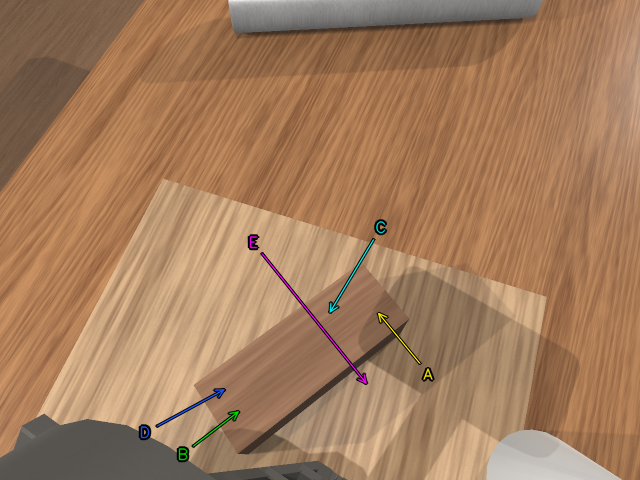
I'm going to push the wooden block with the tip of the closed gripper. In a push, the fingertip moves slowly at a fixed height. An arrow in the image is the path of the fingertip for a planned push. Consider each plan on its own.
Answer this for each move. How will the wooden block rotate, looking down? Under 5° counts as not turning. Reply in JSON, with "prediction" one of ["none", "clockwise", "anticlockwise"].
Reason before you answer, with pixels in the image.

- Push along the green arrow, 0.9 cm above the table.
Center of mass: [305, 357]
Path: [193, 446] to [238, 411]
The line of the push goes through the center of mass.
That leaves almost no lever to turn it.
Answer: {"prediction": "none"}

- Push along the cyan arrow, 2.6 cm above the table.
Center of mass: [305, 357]
Path: [373, 239] to [330, 311]
The line of the push goes through the center of mass.
That leaves almost no lever to turn it.
Answer: {"prediction": "none"}
